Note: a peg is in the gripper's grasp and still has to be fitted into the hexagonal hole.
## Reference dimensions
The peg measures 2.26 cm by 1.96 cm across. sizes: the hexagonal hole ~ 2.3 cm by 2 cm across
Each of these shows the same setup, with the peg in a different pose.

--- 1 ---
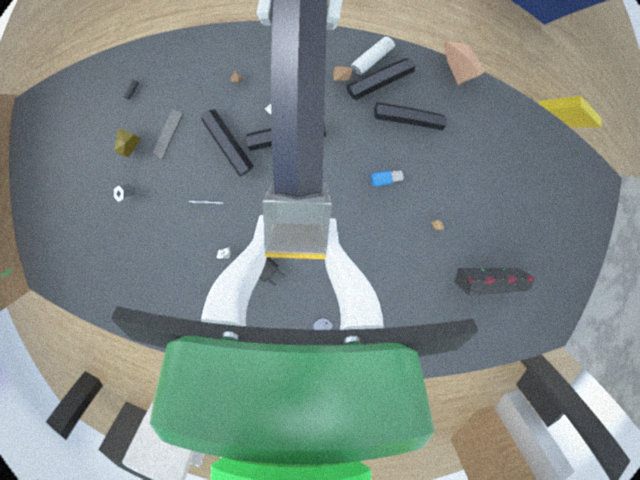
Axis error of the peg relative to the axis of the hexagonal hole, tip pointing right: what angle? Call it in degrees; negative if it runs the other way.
3
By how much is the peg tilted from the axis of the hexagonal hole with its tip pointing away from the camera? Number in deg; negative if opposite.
1
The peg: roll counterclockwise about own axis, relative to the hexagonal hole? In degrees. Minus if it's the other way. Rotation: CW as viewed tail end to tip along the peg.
1

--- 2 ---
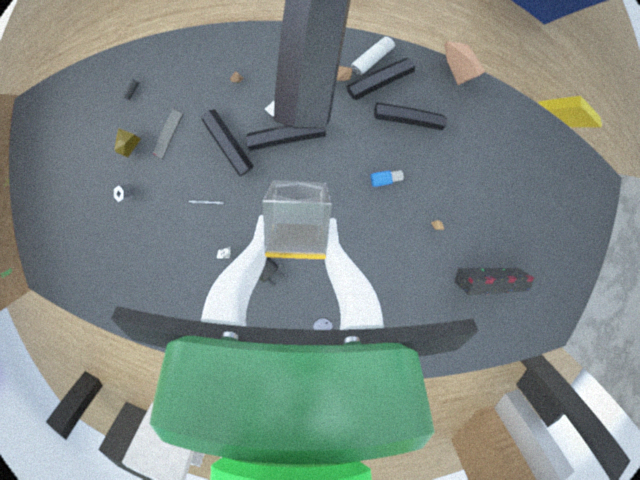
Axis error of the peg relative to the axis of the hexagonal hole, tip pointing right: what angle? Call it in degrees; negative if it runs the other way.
-2
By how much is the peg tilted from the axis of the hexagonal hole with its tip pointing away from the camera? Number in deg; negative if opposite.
15
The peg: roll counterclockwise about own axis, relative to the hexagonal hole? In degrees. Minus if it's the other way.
-11
